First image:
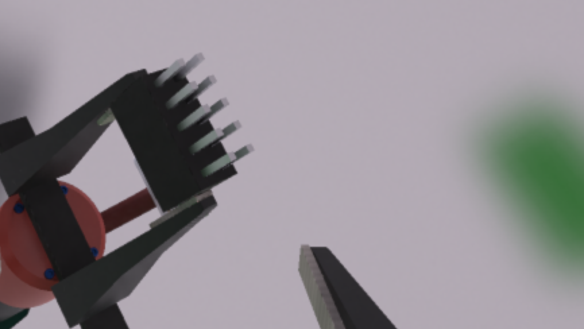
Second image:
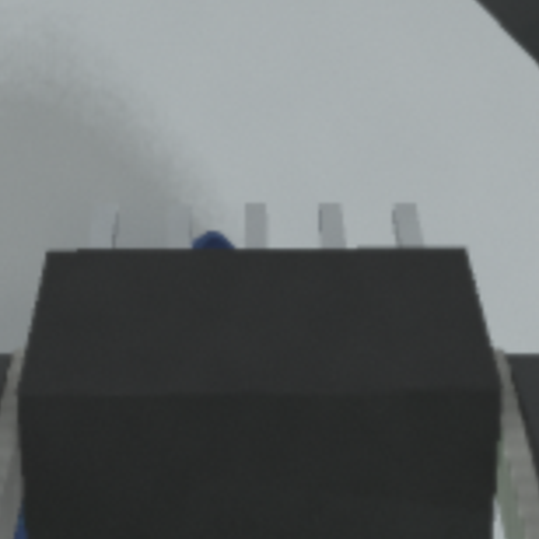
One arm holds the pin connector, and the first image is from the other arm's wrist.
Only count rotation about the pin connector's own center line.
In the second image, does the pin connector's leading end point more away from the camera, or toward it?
away
